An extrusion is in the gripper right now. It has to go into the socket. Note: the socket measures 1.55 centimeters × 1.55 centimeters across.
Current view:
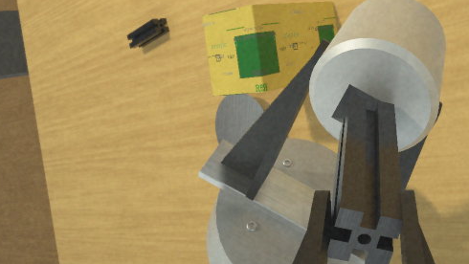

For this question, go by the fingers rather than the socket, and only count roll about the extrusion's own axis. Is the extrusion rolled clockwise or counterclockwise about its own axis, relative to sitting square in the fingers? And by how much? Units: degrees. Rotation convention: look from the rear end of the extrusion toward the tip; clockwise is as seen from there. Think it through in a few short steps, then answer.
Across its tip, its midline runs from [344, 113] to [388, 123]
Square in the fingers, that would run from [344, 118] to [389, 118]
So it's rolled about 15° clockwise
=> 15° clockwise
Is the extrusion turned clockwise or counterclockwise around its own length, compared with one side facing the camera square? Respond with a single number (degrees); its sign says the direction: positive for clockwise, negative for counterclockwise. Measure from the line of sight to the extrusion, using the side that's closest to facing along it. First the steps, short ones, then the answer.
Across its tip, its midline runs from [344, 113] to [388, 123]
Square to the camera, that would run from [344, 117] to [389, 118]
So it's rolled about 13° clockwise
=> 13
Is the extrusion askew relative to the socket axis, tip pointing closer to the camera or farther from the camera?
Farther
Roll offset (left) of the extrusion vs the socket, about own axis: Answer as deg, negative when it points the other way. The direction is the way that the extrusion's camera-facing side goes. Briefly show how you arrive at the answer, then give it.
Across its tip, its midline runs from [344, 113] to [388, 123]
Matched to the socket, that would run from [346, 109] to [386, 126]
So it's rolled about 12° left
=> 12
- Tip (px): [366, 118]
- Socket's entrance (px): [360, 111]
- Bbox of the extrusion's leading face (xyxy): [339, 94, 394, 141]
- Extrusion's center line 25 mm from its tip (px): [365, 167]
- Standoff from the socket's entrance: 3.3 mm
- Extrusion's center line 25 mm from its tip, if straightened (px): [348, 167]
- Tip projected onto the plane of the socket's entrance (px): [368, 112]
